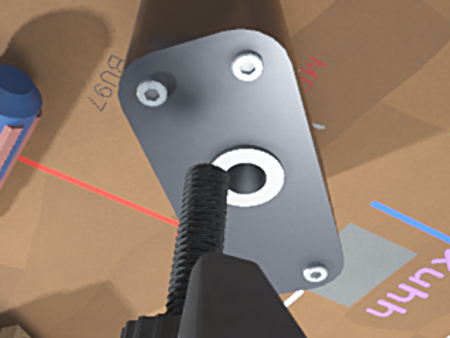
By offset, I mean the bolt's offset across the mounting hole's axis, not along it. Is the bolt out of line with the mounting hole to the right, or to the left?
left
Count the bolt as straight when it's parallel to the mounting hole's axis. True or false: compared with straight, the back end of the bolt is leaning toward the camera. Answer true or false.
false
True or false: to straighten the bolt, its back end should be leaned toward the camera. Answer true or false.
true
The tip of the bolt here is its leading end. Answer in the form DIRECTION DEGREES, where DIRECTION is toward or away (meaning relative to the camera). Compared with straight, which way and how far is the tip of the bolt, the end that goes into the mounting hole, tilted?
toward 12.4
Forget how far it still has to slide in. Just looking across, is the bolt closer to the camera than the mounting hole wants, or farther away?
closer
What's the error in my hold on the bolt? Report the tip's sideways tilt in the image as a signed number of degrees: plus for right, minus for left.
5.0°
